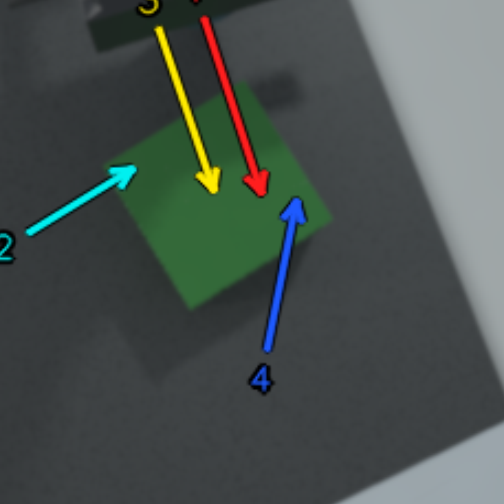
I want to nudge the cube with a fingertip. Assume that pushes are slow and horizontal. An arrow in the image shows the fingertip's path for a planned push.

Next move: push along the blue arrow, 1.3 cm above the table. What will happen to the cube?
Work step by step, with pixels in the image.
The push goes from [267, 349] to [296, 201].
In the image, it goes mostly up.
The center of mass is at [215, 201].
The push's line passes right of the center of mass.
Pushing up, right of the center of mass, turns it counterclockwise.
Answer: It slides, and turns counterclockwise by about 30° (seen from above).
